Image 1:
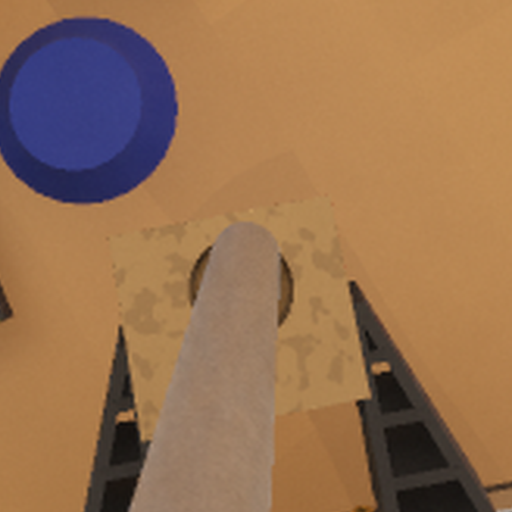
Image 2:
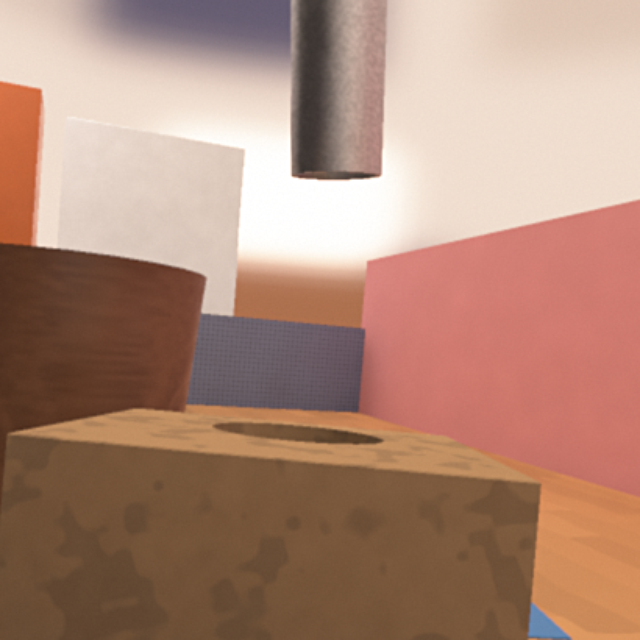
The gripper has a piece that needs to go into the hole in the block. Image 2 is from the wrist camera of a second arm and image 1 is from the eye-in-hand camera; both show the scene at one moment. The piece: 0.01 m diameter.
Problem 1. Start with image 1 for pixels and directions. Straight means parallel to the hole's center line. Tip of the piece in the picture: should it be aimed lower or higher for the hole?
lower

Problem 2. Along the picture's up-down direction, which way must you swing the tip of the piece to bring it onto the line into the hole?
Downward

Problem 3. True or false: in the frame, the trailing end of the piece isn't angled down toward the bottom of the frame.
False

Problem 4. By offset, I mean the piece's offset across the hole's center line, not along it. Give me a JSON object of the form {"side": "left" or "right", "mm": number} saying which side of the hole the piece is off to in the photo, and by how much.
{"side": "right", "mm": 0.8}

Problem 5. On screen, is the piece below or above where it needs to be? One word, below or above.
above

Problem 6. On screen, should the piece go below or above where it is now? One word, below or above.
below

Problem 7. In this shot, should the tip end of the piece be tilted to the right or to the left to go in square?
It should be tilted to the left.

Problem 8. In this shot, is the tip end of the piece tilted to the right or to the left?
It's tilted to the right.
